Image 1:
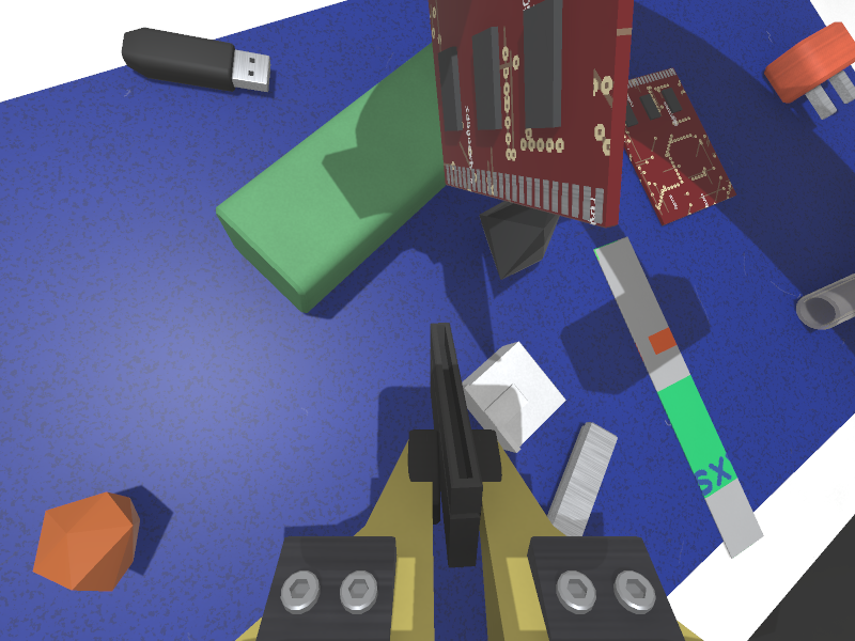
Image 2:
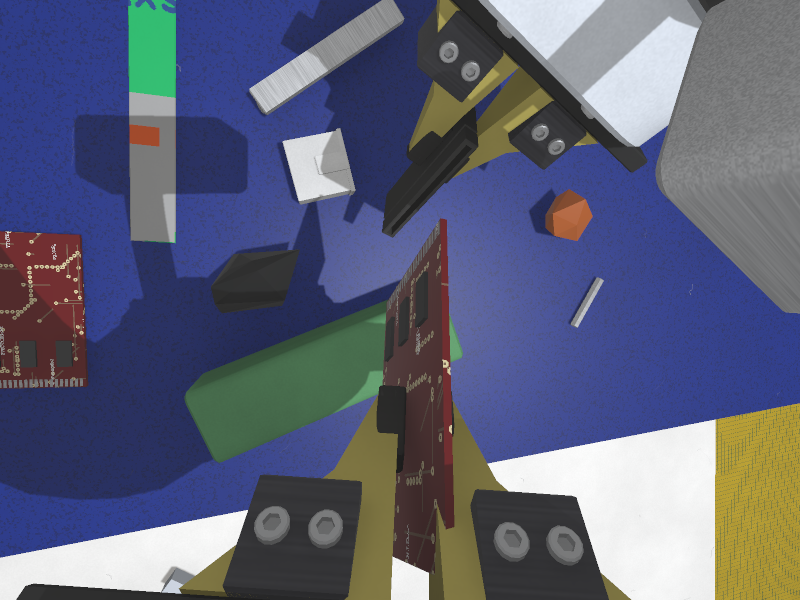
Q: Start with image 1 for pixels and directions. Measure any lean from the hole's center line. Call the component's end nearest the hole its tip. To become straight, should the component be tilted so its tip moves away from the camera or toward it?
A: It should be tilted so its tip moves away from the camera.
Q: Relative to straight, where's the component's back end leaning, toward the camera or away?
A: It's leaning away from the camera.
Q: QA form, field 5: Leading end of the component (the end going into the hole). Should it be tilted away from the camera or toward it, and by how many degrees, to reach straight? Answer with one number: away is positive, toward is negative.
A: 5°
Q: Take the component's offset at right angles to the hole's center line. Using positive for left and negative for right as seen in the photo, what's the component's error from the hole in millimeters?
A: -7.7 mm
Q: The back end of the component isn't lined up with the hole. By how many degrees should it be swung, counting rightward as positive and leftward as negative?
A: +7°
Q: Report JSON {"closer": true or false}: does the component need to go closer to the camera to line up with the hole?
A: {"closer": false}
